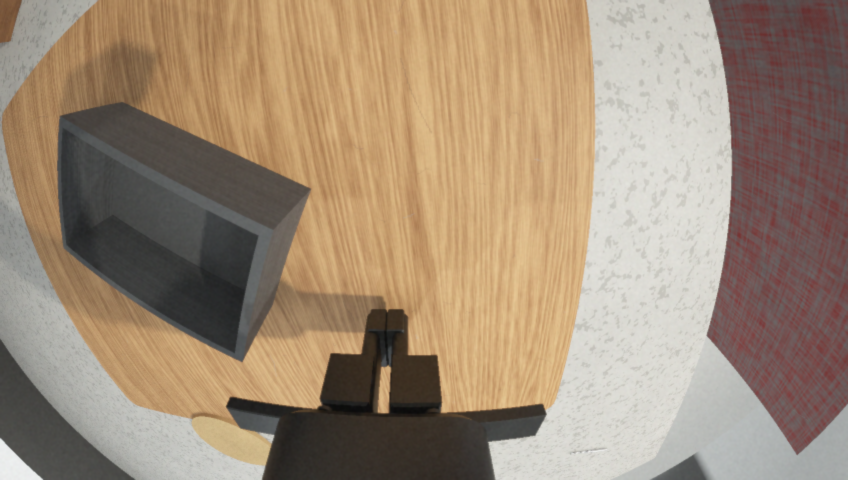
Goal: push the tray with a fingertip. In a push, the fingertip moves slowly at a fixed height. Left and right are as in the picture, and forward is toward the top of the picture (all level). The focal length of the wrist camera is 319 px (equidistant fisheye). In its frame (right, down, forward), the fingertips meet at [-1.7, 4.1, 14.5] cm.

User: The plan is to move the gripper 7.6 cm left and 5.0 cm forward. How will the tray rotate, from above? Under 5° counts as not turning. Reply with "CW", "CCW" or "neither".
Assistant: neither

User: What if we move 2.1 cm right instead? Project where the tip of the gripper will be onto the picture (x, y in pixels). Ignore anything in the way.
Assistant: [432, 327]

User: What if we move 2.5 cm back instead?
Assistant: [391, 363]

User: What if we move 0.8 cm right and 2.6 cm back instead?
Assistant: [407, 364]

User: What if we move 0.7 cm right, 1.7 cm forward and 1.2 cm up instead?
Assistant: [402, 315]
